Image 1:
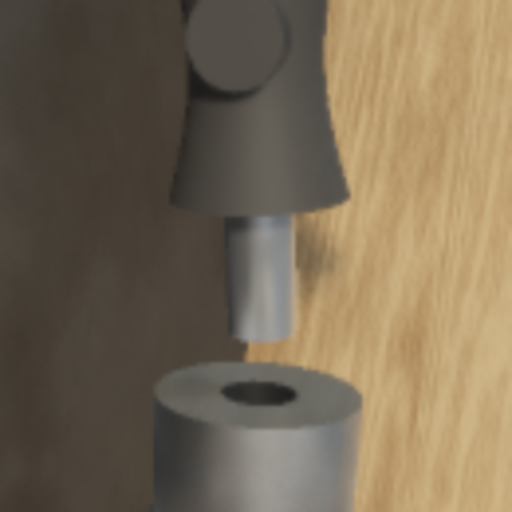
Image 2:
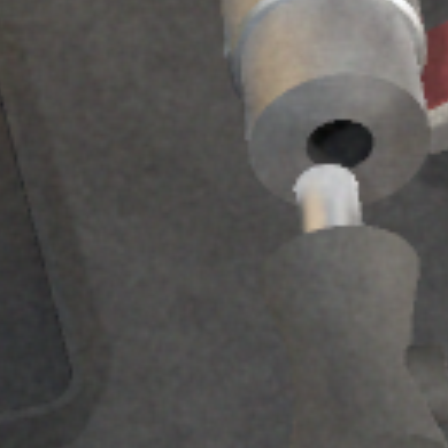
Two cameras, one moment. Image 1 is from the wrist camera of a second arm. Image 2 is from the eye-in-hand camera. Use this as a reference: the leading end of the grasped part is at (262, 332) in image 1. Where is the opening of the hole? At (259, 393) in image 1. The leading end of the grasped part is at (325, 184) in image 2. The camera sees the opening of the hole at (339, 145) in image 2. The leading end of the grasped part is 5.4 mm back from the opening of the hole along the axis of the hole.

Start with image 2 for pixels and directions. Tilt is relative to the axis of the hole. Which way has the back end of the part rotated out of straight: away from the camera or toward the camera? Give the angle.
Away from the camera, 4°
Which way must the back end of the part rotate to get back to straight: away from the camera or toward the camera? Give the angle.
Toward the camera, 4°
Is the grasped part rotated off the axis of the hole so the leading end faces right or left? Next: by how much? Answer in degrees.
1° left
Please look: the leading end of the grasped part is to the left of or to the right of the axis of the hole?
left
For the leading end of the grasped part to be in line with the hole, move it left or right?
right
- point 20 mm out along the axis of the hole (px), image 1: (270, 179)
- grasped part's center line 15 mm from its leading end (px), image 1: (258, 170)
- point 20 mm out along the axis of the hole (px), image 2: (359, 282)
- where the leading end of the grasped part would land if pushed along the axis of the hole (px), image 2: (320, 149)
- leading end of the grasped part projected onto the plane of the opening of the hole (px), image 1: (259, 386)
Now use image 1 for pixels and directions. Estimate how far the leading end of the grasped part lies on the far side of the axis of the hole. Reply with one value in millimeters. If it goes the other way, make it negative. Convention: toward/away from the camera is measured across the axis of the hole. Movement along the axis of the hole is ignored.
2
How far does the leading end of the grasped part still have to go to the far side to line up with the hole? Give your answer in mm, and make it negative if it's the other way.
-2
